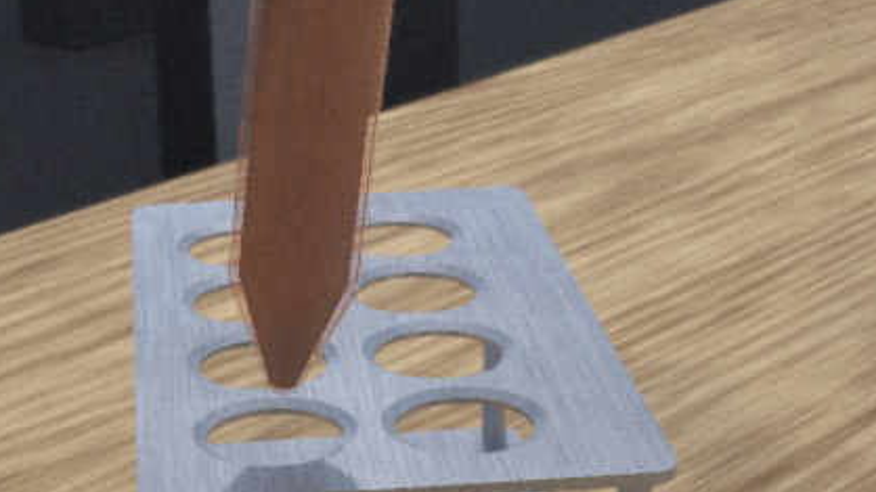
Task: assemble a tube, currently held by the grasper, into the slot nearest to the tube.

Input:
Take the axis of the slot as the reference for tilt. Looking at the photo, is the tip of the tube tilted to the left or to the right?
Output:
To the left.

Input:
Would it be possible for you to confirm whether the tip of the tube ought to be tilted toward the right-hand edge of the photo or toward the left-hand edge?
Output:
It ought to be tilted toward the right-hand edge.

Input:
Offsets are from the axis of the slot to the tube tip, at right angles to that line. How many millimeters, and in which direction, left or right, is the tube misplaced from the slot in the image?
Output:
1.3 mm, right

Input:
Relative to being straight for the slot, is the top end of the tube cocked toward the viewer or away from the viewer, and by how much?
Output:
Toward the viewer, 3°
